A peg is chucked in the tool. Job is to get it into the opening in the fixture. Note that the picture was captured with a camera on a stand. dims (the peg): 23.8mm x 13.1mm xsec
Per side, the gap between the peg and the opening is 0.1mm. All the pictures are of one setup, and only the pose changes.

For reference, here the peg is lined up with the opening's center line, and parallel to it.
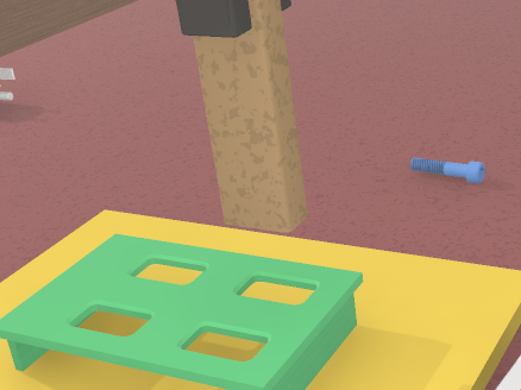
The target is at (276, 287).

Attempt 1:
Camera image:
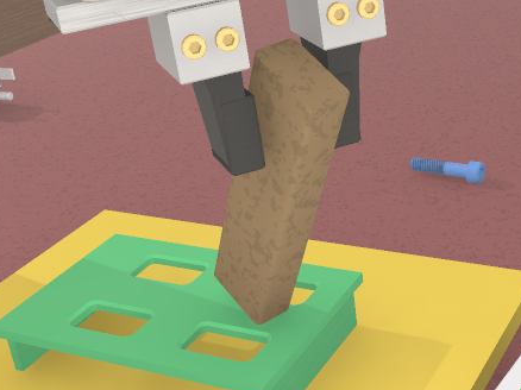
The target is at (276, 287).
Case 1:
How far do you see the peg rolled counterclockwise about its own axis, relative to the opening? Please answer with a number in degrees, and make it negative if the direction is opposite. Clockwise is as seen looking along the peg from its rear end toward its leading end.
-23
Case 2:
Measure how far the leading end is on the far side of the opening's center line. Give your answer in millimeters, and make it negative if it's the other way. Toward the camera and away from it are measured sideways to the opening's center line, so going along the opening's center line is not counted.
-9.1
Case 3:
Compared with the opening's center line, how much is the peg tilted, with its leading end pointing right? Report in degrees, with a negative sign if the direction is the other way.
-14
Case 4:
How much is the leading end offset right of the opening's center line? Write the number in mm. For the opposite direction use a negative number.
-7.8
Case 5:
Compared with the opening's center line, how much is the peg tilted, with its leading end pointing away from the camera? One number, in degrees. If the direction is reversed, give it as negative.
24
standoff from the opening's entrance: 5.7 mm

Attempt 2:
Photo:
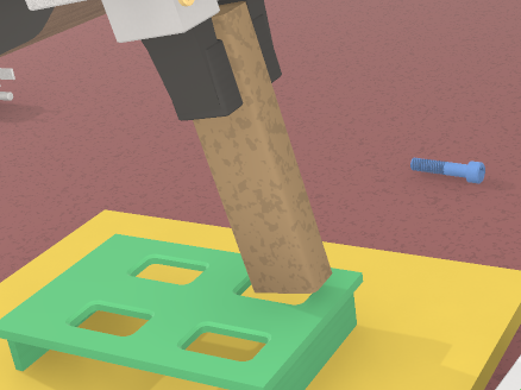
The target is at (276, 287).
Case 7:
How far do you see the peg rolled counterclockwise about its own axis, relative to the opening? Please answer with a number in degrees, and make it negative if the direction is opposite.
-1
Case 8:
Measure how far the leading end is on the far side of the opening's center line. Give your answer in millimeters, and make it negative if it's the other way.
-3.2
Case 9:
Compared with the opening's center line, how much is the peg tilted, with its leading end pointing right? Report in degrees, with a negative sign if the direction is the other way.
10
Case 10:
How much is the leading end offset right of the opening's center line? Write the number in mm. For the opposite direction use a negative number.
5.5
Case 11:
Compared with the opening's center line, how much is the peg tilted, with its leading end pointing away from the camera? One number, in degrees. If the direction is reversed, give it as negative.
-4
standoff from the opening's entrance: 2.8 mm

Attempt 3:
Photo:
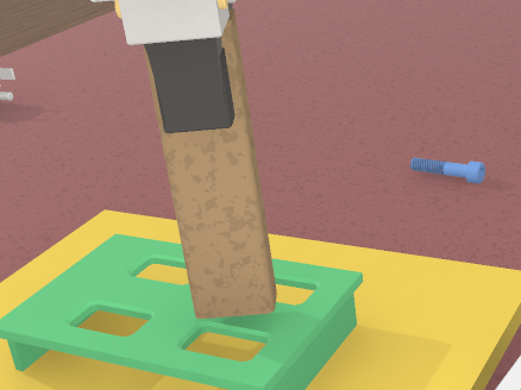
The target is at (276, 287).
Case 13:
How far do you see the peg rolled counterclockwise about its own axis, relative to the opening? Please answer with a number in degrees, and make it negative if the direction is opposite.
25
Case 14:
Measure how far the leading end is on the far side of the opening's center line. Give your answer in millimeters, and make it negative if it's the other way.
-14.7
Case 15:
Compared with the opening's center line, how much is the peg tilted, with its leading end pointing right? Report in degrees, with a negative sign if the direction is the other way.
0
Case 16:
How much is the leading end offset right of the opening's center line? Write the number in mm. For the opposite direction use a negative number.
-12.8
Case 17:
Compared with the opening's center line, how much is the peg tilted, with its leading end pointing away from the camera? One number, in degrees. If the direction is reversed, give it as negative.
0
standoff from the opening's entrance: 5.0 mm

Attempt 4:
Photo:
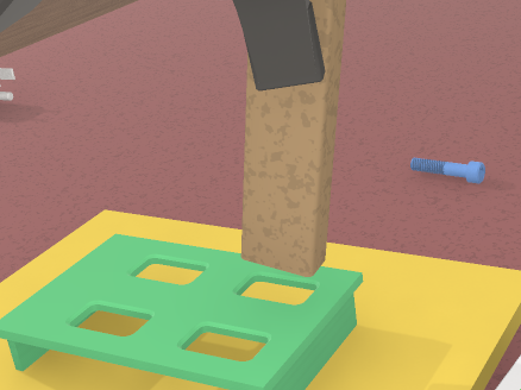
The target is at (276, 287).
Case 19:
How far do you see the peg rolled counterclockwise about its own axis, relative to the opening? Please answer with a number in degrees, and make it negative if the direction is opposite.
5
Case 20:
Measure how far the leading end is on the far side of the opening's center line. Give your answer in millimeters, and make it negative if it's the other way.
-7.2
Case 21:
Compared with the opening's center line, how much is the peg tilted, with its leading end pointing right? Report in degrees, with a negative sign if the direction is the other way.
-10
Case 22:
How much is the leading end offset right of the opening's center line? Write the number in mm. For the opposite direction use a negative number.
3.5
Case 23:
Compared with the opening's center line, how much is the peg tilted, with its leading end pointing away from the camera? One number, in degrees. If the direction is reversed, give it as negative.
4
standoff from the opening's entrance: 14.1 mm

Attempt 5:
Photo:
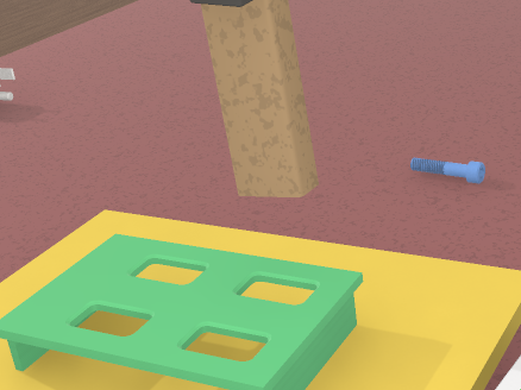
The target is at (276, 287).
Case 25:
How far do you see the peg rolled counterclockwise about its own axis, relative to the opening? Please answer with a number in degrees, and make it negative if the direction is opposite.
0
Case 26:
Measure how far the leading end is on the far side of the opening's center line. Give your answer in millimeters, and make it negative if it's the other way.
10.3
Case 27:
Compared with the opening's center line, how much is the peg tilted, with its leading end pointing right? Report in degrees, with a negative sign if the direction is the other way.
2
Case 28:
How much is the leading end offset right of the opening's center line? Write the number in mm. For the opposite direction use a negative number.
5.1
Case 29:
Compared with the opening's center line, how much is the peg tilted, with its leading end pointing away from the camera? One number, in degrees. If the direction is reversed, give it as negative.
-6
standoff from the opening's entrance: 29.1 mm
